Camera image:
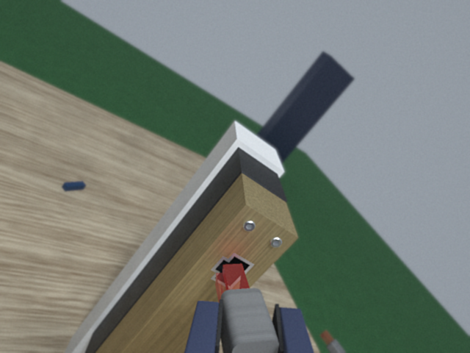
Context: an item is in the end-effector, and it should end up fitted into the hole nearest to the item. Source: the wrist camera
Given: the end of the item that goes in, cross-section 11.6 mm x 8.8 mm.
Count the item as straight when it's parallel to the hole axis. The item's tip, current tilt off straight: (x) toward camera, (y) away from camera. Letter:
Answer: y

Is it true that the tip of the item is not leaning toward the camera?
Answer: Yes

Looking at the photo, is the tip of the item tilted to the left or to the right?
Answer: To the left.

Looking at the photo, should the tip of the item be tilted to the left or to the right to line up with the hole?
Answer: To the right.

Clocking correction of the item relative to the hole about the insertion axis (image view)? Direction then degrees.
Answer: CW 32 deg
